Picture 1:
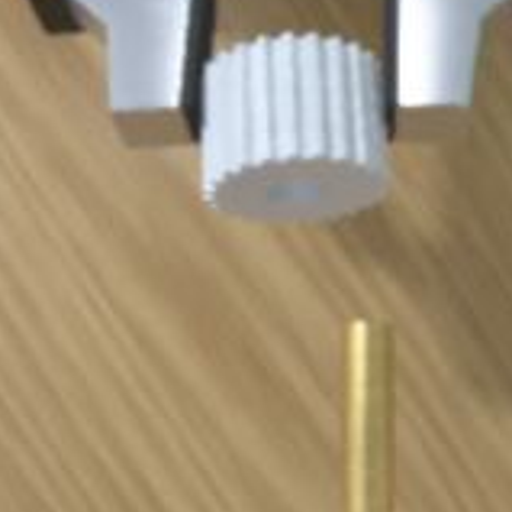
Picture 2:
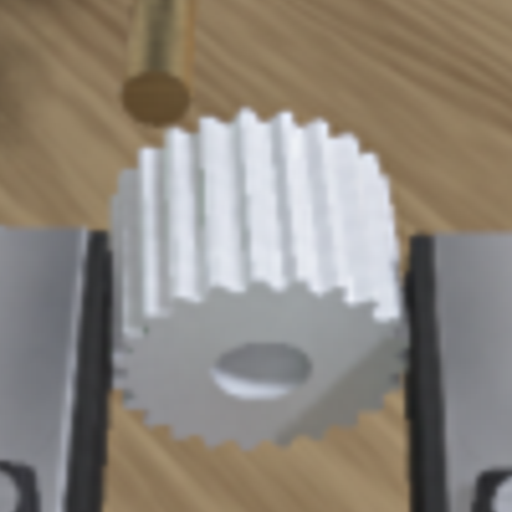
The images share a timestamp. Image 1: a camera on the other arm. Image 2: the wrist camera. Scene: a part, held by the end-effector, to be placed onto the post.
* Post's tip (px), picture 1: (367, 324)
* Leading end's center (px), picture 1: (297, 192)
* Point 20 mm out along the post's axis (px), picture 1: (367, 168)
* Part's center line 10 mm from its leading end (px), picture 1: (293, 121)
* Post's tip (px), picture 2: (155, 98)
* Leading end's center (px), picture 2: (249, 207)
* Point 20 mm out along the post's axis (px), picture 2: (143, 242)
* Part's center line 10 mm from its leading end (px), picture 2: (257, 303)
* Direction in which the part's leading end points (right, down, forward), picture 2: [-0.06, -0.76, 0.65]
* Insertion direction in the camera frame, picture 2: [0.00, -0.64, 0.76]
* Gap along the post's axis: 17 mm
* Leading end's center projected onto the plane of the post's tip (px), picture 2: (250, 90)
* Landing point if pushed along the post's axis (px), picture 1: (296, 324)
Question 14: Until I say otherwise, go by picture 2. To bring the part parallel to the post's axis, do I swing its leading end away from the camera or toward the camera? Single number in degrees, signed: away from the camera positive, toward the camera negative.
9
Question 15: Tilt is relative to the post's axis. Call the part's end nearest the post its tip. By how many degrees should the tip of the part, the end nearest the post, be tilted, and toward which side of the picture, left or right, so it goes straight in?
4° to the right
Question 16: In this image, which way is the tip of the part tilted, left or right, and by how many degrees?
Left, 4 degrees
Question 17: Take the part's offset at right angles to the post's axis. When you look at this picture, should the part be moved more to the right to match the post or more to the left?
left
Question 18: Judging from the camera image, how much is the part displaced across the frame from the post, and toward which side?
9 mm toward the right
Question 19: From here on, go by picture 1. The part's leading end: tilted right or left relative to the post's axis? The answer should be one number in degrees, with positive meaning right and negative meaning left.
3
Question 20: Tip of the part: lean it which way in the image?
Left
